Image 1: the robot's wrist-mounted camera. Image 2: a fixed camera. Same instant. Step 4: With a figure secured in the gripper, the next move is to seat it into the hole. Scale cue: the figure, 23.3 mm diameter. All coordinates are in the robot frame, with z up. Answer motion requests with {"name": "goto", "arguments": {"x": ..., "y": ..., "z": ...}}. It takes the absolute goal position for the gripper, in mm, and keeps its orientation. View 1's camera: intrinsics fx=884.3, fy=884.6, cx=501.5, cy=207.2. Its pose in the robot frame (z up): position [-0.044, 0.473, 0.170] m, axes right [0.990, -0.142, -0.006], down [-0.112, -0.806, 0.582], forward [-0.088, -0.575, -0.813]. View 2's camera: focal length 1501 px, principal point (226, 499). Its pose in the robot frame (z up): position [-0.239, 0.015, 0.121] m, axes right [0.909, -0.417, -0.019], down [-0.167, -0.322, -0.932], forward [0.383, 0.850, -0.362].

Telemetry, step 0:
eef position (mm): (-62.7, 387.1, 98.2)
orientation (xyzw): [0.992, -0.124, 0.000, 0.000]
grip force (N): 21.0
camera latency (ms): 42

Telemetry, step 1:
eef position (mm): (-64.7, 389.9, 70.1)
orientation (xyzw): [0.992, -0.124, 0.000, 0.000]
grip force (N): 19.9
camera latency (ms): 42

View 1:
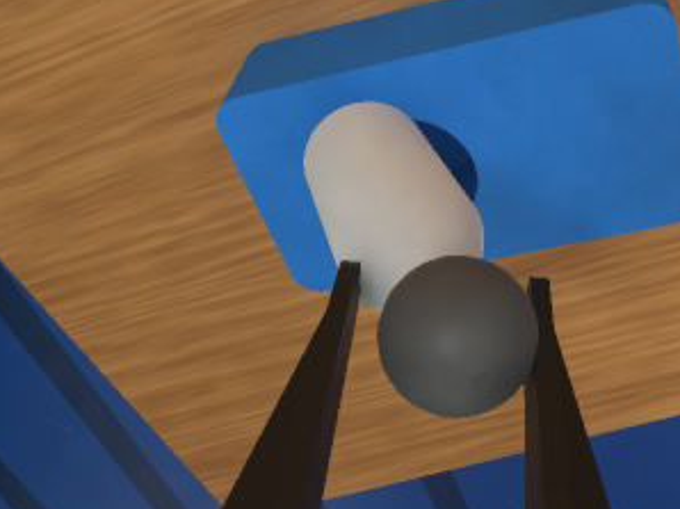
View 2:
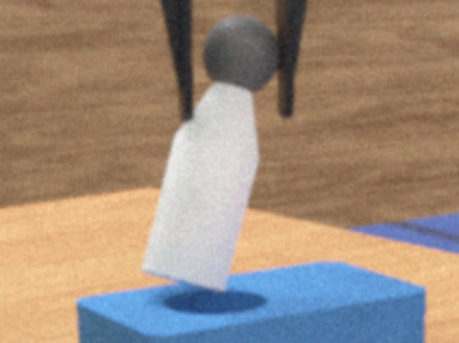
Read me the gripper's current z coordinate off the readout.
70.1
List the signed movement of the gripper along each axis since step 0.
(-2.0, 2.8, -28.1)
